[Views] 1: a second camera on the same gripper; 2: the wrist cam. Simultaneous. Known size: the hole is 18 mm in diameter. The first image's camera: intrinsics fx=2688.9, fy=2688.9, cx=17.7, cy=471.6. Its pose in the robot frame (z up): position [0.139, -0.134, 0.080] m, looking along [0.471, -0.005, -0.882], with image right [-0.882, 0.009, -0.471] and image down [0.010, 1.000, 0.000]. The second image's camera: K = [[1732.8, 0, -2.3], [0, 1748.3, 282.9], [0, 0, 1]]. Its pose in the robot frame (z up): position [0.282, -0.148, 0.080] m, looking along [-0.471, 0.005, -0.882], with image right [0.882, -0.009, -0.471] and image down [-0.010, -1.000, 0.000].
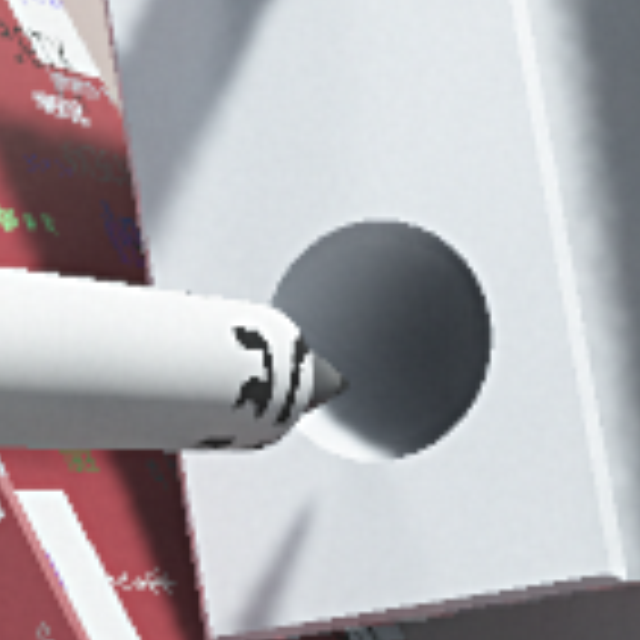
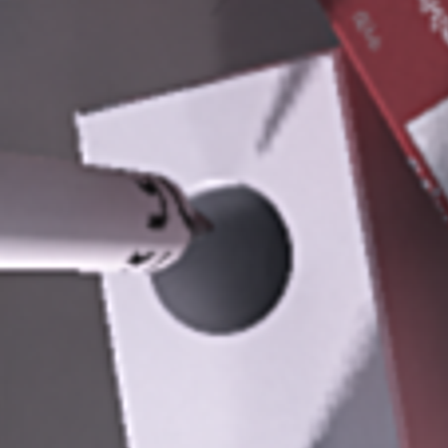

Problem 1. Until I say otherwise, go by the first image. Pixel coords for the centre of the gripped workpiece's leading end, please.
[343, 384]
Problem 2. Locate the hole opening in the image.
[375, 340]
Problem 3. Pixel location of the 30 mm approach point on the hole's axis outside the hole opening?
[211, 320]
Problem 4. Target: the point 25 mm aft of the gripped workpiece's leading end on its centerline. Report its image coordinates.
[201, 373]
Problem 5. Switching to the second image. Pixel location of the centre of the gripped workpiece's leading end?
[210, 226]
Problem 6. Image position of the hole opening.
[219, 257]
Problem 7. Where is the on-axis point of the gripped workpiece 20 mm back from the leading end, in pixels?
[140, 220]
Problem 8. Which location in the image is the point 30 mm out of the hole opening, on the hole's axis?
[112, 253]
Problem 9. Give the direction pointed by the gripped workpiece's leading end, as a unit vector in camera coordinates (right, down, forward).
[0.47, 0.00, 0.88]
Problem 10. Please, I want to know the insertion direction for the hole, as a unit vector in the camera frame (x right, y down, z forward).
[0.47, 0.00, 0.88]
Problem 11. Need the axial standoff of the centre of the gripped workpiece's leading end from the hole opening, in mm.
4.7
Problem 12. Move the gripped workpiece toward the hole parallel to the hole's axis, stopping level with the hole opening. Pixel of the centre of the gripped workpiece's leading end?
[224, 227]
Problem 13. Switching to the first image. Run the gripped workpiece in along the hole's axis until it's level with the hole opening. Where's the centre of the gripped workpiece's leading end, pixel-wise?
[366, 386]
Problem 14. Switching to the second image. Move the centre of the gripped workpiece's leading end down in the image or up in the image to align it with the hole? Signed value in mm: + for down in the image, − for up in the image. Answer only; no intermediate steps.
3.5
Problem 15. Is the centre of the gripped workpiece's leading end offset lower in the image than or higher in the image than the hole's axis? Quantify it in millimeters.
3.5 mm higher
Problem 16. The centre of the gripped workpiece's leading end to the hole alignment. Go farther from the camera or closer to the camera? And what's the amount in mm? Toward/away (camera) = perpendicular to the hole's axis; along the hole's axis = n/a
0.5 mm farther
